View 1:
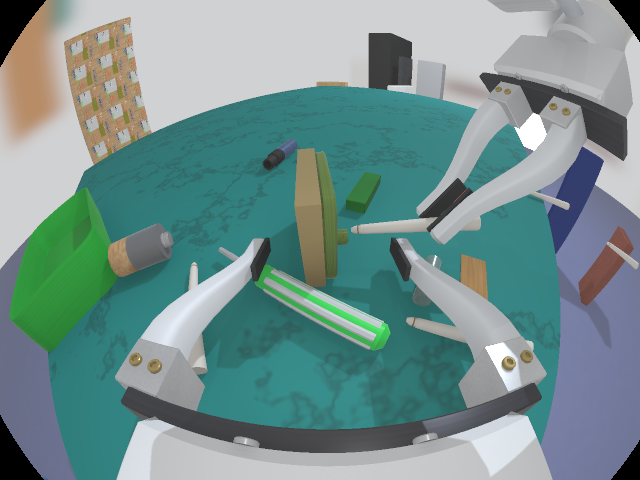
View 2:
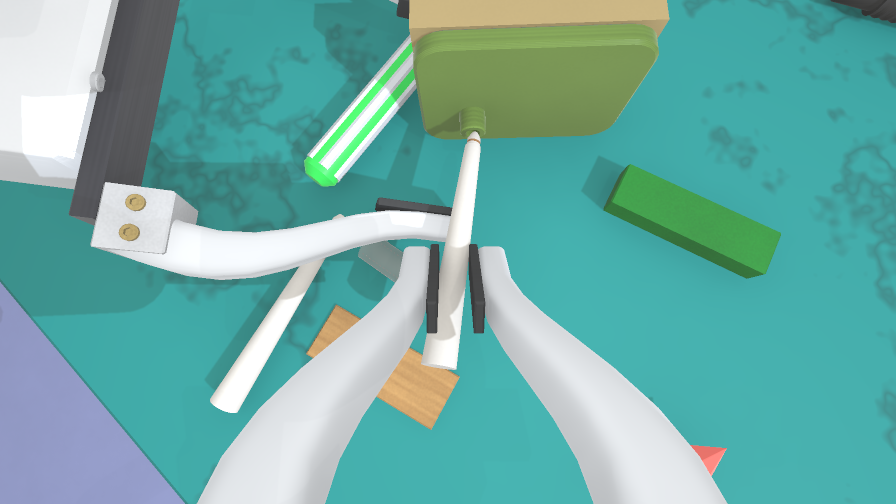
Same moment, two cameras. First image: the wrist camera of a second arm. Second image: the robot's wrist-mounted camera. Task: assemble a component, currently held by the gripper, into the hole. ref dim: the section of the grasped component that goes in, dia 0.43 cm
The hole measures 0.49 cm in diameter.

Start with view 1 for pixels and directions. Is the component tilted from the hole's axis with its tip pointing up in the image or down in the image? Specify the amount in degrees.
0.6° up

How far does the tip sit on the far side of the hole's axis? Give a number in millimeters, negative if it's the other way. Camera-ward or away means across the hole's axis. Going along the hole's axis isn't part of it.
-2.2

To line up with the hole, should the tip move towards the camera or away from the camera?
Away

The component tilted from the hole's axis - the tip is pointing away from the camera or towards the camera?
Away
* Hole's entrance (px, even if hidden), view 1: [347, 236]
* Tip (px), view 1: [350, 230]
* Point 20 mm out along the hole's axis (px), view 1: [382, 233]
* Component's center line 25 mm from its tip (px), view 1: [396, 226]
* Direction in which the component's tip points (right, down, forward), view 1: [-0.98, 0.07, 0.16]
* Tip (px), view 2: [475, 133]
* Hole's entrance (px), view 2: [472, 133]
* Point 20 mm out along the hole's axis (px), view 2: [474, 190]
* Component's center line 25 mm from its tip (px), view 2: [464, 203]
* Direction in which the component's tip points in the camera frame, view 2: [0.15, -0.93, 0.33]
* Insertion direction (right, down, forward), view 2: [-0.01, -0.98, 0.21]
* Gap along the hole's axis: 2.1 mm
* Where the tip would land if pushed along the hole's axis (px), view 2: [474, 127]
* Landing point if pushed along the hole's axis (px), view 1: [347, 230]

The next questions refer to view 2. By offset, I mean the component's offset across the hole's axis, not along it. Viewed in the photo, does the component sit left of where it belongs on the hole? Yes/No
No

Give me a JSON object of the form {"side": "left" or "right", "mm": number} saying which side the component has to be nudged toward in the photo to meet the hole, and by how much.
{"side": "left", "mm": 0.7}
